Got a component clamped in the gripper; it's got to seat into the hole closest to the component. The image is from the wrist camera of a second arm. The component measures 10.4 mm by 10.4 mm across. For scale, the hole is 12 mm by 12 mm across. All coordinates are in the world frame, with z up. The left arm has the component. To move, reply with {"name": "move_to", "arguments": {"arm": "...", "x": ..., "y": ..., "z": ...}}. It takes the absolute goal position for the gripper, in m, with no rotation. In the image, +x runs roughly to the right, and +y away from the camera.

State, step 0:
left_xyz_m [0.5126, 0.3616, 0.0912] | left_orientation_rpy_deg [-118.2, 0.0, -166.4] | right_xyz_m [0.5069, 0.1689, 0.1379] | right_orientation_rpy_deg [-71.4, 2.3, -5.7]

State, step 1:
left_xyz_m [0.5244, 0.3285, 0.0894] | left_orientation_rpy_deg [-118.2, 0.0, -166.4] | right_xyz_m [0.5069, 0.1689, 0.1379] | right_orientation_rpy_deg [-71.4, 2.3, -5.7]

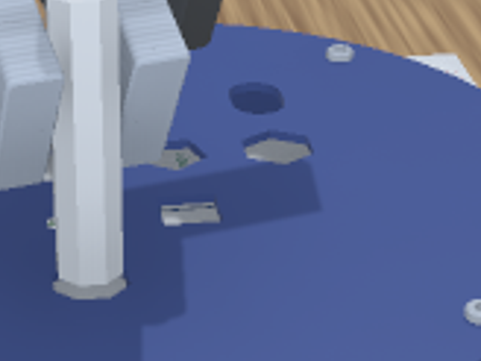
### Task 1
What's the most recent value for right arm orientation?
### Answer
[-71.4, 2.3, -5.7]
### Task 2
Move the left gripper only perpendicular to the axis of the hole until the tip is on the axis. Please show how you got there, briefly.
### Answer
Now at [0.5244, 0.3285, 0.0894]
Move by [0.0000, 0.0005, 0.0000]
x: 0.5244 + 0.0000 = 0.5244
y: 0.3285 + 0.0005 = 0.3290
z: 0.0894 + 0.0000 = 0.0894
So: {"name": "move_to", "arguments": {"arm": "left", "x": 0.5244, "y": 0.3290, "z": 0.0894}}
